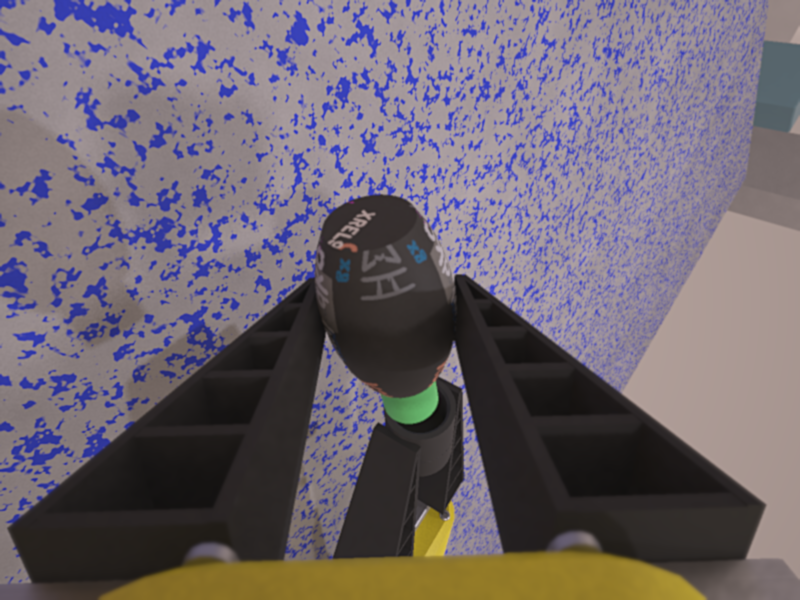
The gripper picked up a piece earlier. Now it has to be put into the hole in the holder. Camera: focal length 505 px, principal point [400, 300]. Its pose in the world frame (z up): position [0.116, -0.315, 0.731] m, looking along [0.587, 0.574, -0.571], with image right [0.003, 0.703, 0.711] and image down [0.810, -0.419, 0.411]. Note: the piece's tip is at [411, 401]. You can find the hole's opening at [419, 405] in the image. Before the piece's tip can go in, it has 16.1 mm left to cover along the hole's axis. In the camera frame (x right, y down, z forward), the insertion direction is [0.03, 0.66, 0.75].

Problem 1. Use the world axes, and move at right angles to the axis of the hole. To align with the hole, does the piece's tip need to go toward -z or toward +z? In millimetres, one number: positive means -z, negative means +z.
3.0
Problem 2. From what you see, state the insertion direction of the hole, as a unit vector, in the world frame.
[0.97, 0.18, -0.14]
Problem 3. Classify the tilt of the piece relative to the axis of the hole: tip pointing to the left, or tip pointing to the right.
Right
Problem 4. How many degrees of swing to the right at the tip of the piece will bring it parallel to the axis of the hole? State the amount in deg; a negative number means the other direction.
-7
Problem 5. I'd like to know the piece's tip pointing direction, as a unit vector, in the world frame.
[0.98, 0.20, 0.01]
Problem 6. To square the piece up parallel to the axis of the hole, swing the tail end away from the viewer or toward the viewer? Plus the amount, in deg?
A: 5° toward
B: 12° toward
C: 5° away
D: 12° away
A
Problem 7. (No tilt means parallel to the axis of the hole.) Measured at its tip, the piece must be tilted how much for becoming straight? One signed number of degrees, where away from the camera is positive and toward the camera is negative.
+5°
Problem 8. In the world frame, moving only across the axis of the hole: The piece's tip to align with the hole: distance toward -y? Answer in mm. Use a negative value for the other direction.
-7.1
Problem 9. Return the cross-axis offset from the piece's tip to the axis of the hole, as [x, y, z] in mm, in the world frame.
[-1.7, 7.1, -3.0]
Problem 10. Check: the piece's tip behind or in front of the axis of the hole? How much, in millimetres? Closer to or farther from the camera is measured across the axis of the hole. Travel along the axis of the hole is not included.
In front, 7.4 mm
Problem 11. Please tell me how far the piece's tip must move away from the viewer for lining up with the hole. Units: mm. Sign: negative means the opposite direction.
7.4
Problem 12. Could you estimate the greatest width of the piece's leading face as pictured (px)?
52 px
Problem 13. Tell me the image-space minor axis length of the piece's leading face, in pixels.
43 px
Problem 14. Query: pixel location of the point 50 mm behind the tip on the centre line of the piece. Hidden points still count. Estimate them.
[382, 279]
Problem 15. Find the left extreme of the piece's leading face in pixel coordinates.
[385, 402]
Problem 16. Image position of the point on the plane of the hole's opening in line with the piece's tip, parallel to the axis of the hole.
[411, 425]
